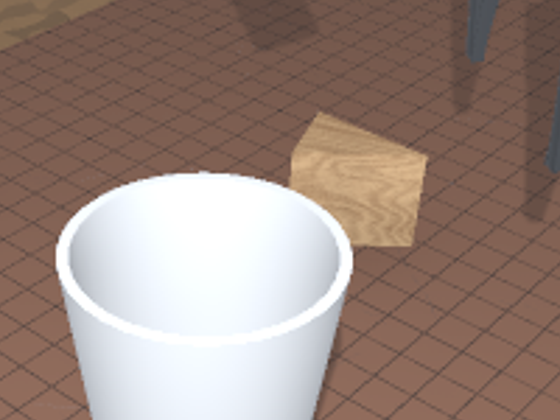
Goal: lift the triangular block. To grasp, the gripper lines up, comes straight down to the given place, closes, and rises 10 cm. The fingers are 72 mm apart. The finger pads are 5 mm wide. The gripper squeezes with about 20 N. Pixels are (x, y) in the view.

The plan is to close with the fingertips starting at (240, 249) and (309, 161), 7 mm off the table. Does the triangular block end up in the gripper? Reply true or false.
false
